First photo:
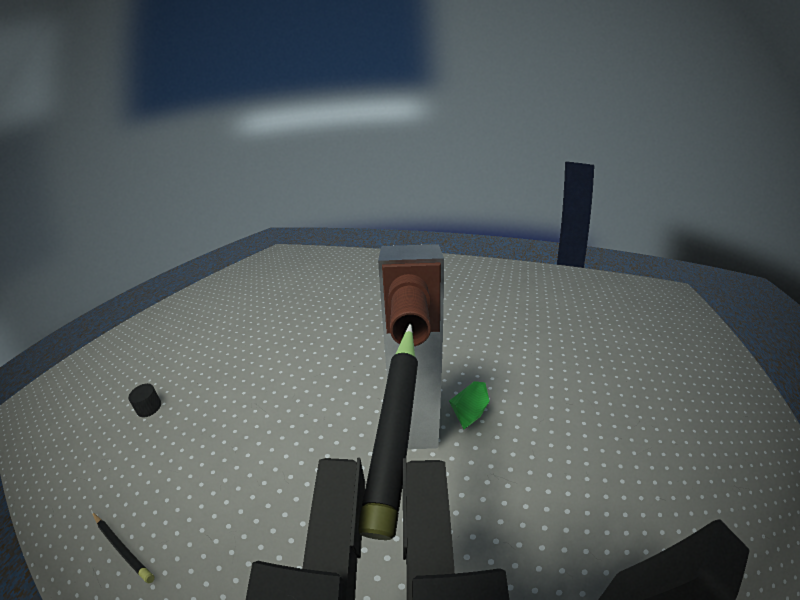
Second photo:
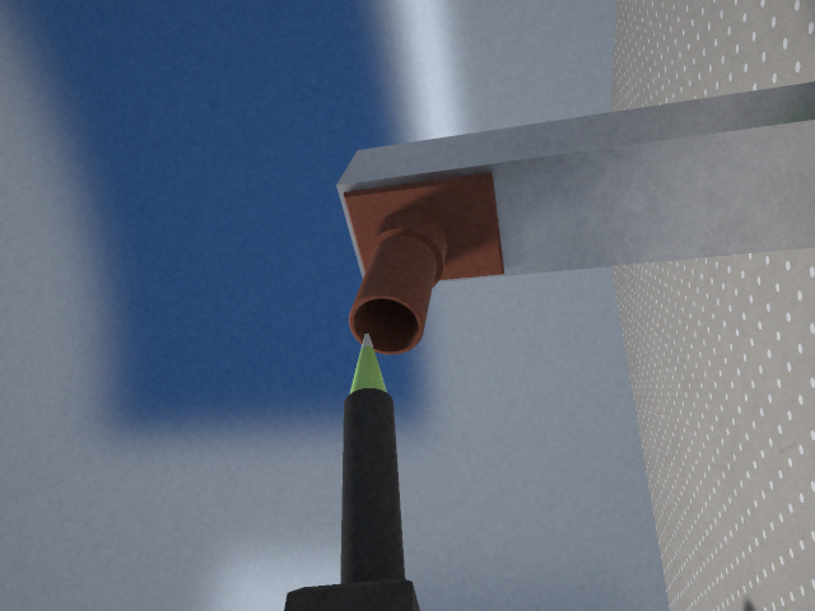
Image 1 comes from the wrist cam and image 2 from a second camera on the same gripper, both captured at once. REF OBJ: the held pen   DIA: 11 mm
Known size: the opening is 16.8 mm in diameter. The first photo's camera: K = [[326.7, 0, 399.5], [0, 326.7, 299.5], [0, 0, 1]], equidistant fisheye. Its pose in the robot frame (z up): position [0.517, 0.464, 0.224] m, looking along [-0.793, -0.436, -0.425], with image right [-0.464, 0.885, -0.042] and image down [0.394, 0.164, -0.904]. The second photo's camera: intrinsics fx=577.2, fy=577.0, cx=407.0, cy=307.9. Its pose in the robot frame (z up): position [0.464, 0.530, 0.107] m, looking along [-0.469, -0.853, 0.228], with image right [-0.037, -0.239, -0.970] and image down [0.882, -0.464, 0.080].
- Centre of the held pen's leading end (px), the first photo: [410, 325]
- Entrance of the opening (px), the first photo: [410, 330]
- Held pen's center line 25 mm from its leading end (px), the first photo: [403, 366]
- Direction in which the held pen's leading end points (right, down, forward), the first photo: [0.12, -0.59, 0.80]
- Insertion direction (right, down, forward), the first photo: [0.01, -0.43, 0.90]
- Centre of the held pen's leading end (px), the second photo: [367, 335]
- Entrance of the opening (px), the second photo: [385, 326]
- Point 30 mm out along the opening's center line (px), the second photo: [361, 410]
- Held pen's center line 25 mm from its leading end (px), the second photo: [368, 413]
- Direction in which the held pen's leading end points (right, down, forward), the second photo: [-0.07, -0.64, 0.76]
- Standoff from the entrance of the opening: 3.2 mm
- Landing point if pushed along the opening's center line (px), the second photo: [369, 327]
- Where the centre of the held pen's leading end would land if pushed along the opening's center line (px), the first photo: [410, 322]
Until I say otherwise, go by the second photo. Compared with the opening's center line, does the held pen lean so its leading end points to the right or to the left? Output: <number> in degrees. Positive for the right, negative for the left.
-13
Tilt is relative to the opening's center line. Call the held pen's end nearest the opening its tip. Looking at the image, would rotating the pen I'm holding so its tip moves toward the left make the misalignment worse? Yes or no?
Yes
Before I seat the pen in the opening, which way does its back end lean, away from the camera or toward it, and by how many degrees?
Away from the camera, by 2 degrees.
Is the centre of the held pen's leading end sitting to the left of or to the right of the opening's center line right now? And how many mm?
3.8 mm left
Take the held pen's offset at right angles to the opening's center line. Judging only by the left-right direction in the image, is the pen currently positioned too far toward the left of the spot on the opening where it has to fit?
Yes
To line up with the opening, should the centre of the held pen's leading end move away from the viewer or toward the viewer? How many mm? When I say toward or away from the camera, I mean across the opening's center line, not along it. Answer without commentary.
2.0 mm toward
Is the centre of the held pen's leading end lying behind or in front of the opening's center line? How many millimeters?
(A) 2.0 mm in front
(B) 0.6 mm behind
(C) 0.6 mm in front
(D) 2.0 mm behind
D
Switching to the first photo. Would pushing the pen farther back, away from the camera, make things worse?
No
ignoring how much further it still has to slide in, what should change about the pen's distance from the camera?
make it farther
